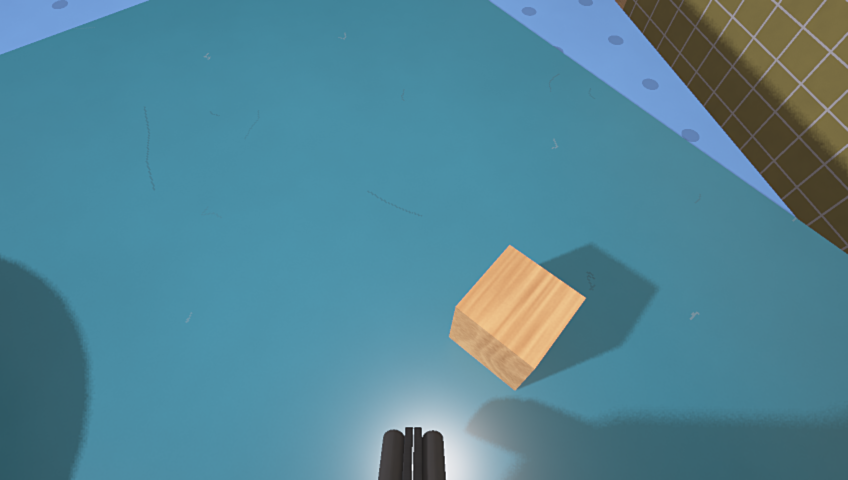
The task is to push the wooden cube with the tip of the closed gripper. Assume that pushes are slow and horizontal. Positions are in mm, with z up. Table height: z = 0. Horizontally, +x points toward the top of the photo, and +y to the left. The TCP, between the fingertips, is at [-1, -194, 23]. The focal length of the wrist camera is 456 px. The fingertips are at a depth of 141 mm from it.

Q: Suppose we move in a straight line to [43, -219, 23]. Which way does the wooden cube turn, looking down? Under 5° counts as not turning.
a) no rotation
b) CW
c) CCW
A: b

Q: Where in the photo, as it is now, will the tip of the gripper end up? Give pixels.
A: [486, 309]

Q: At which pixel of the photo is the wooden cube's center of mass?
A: [512, 318]

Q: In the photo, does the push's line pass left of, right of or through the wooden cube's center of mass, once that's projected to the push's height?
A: Left of it
